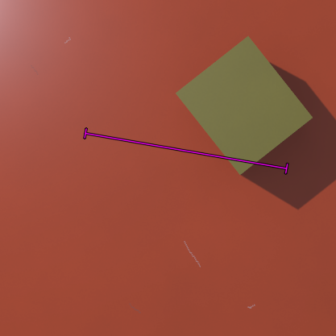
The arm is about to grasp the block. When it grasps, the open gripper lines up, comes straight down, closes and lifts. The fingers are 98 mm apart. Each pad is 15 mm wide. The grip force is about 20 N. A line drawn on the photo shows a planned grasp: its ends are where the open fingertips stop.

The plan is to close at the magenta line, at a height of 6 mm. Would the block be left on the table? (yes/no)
yes
